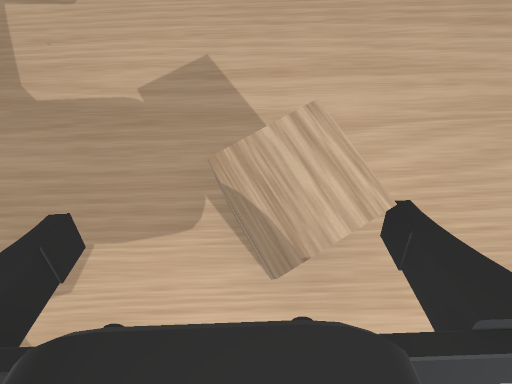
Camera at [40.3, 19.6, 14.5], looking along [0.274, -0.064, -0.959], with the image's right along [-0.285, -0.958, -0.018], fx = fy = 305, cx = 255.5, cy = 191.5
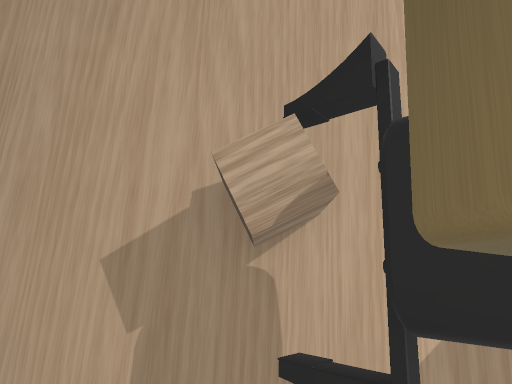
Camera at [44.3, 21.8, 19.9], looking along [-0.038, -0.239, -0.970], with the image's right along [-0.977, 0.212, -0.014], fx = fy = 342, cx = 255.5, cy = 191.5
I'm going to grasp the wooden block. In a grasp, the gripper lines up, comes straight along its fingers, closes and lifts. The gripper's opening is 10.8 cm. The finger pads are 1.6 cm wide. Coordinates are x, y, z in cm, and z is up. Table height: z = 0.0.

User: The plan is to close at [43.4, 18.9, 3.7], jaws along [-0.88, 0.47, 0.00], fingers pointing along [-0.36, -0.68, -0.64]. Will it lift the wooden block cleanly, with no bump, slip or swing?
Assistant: No
